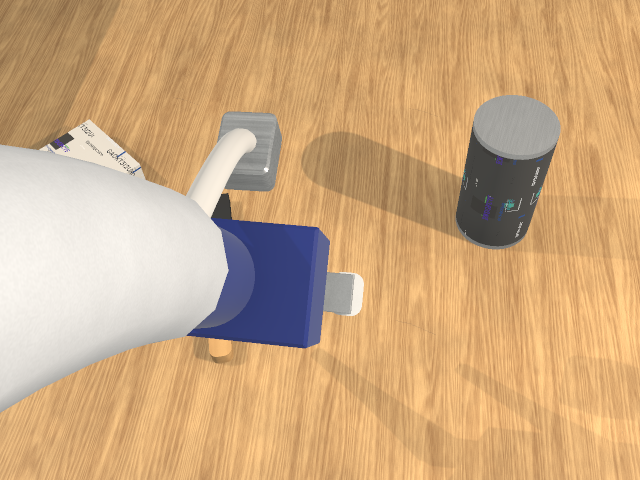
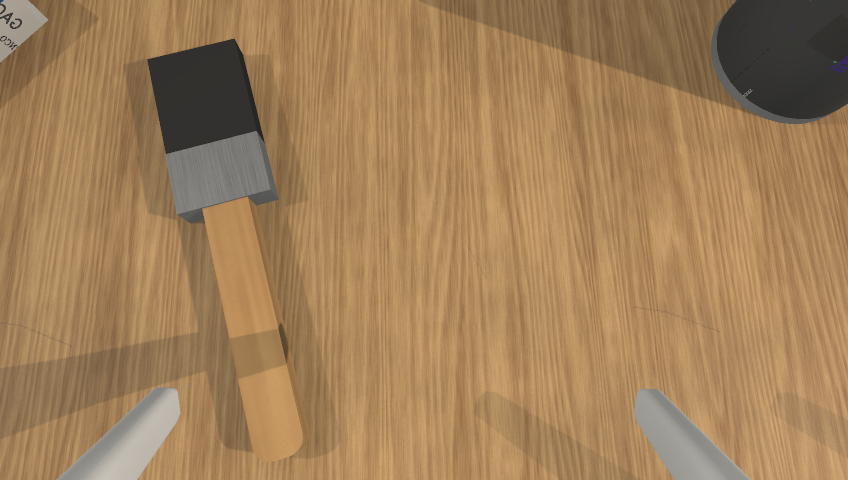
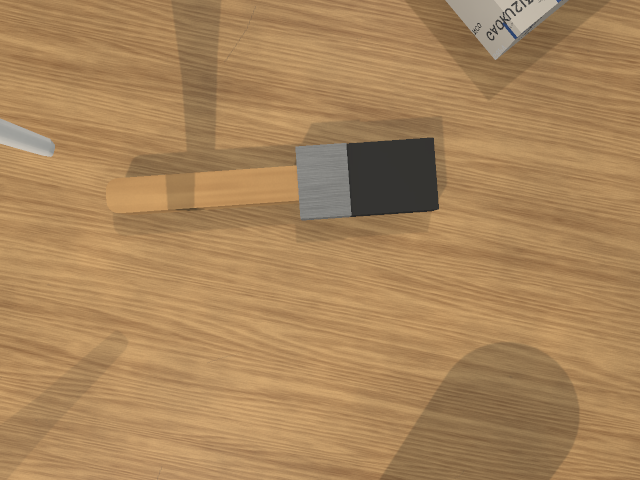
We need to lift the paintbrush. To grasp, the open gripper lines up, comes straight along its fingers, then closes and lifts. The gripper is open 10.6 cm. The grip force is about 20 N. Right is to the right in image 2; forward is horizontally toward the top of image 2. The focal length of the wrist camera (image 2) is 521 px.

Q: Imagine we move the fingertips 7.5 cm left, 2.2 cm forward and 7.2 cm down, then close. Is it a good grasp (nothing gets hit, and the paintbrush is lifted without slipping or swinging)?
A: Yes

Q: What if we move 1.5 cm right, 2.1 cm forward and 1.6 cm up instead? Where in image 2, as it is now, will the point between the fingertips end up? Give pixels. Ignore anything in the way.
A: [481, 306]
